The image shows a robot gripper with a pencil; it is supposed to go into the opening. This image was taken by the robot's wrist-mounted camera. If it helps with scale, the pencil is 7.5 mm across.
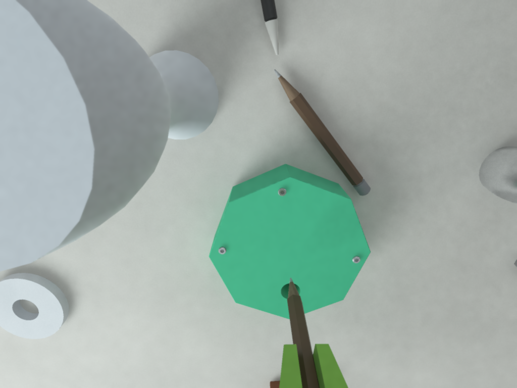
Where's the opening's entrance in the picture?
[290, 291]
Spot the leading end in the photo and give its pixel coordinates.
[290, 278]
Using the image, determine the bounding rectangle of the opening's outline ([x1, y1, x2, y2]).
[280, 283, 300, 299]
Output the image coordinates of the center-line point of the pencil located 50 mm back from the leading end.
[304, 358]
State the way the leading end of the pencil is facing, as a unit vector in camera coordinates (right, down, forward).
[0.00, -0.34, 0.94]
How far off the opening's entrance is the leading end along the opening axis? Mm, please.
11 mm
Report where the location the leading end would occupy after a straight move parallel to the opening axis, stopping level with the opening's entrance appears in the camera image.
[288, 266]
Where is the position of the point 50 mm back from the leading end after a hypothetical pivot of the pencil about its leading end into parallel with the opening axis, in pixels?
[304, 358]
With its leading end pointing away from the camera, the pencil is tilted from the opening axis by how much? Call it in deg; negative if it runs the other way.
0
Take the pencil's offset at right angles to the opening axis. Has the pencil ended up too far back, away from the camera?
No
